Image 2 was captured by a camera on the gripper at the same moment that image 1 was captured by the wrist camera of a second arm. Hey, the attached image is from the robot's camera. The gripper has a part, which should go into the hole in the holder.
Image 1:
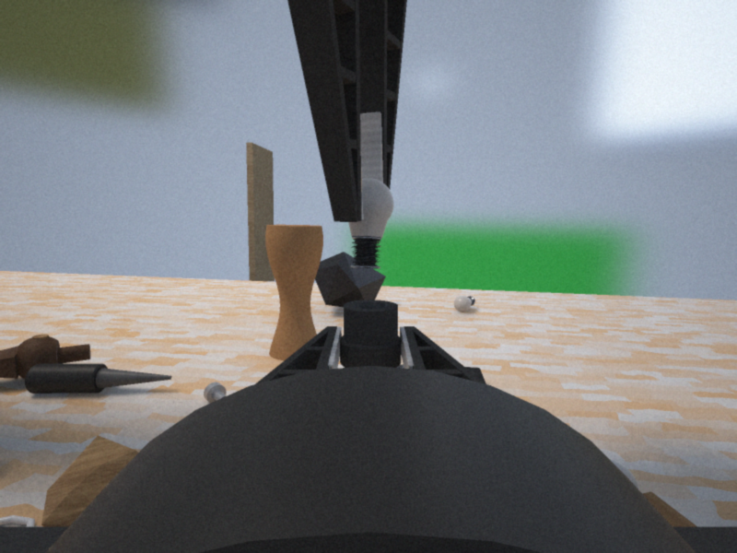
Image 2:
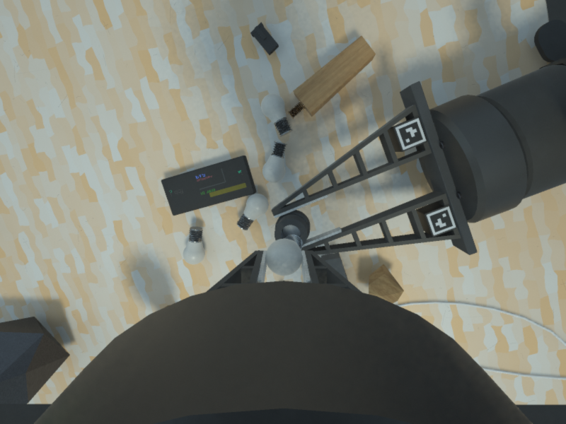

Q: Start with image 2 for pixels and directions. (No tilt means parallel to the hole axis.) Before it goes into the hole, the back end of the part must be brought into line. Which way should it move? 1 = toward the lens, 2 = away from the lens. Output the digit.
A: 1

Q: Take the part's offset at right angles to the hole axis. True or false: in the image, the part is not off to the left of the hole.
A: True

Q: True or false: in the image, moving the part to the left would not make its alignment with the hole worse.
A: True

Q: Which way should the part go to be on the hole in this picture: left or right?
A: left

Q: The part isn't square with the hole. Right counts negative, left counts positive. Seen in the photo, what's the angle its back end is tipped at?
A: 7°
